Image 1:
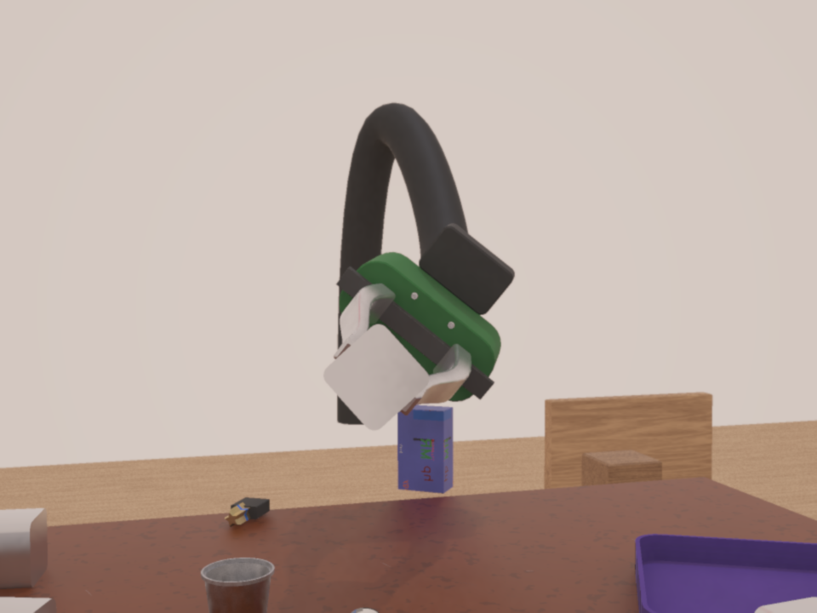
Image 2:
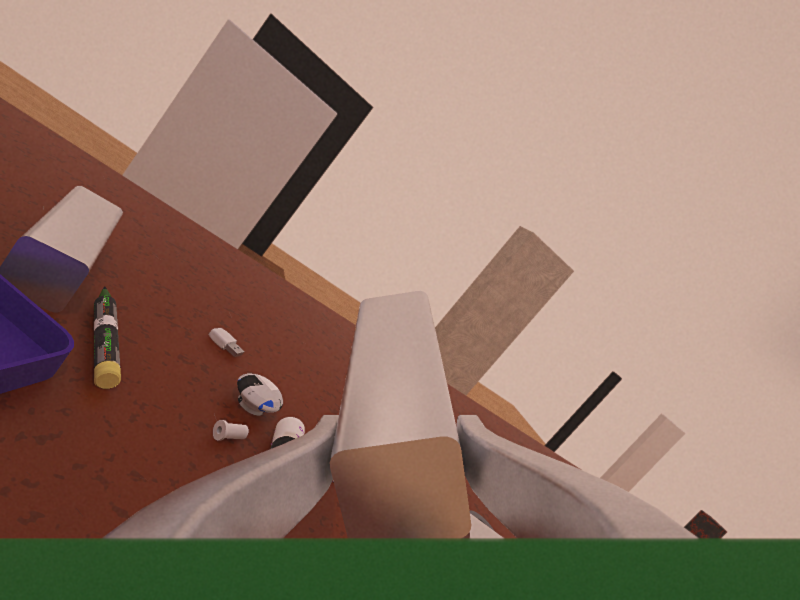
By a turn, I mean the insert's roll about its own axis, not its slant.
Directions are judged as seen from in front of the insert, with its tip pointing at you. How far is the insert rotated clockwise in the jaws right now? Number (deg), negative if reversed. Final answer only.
9

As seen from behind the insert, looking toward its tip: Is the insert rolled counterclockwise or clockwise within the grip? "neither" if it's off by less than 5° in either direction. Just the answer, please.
Counterclockwise
